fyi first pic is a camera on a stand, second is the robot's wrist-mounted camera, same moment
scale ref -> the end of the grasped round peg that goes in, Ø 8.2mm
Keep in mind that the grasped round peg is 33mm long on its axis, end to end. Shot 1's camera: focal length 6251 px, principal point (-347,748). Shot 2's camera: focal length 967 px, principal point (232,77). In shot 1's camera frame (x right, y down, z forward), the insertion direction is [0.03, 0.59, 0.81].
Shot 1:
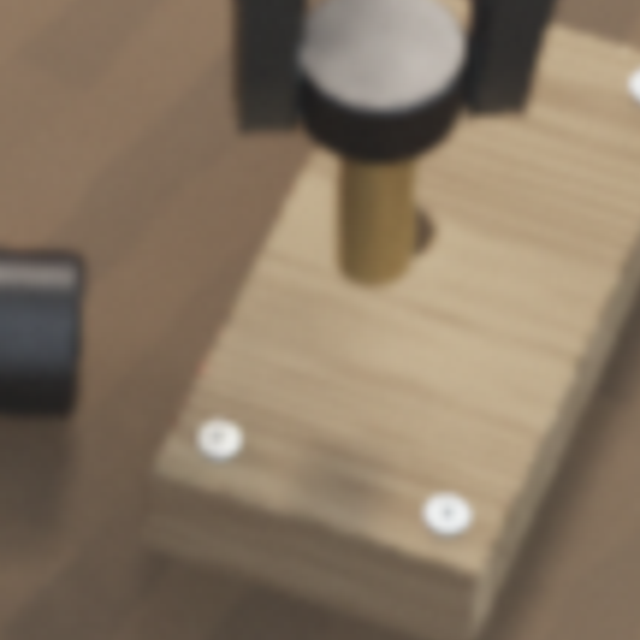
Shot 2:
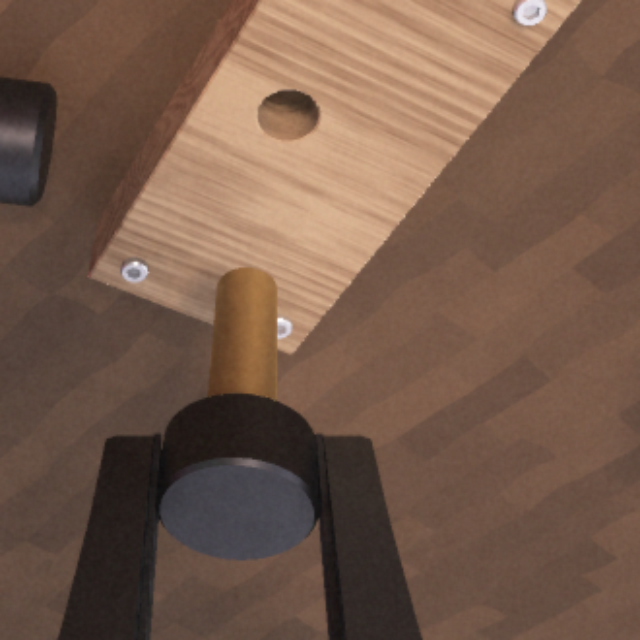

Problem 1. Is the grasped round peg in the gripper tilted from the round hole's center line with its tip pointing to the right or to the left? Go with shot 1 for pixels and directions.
Right

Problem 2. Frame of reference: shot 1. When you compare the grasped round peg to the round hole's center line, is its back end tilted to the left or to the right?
Left

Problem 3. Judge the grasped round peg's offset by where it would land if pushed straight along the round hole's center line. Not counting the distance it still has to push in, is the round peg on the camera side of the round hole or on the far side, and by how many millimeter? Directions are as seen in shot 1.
On the camera side, 18 mm.

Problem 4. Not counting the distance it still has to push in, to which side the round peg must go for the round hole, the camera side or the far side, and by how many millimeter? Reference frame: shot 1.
To the far side, 18 mm.

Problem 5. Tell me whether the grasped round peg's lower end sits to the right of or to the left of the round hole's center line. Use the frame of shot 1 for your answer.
Left

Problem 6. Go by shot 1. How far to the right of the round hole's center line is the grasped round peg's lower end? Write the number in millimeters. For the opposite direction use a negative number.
-2
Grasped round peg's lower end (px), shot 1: (373,257)
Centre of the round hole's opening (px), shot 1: (395,229)
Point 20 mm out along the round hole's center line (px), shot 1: (408,105)
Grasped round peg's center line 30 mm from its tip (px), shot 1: (380,64)
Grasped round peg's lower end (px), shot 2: (246,290)
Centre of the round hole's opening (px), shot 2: (288,116)
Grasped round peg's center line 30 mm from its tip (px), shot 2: (237,490)
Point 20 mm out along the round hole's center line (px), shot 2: (296,210)
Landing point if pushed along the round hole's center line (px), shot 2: (245,212)
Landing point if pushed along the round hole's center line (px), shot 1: (363,355)
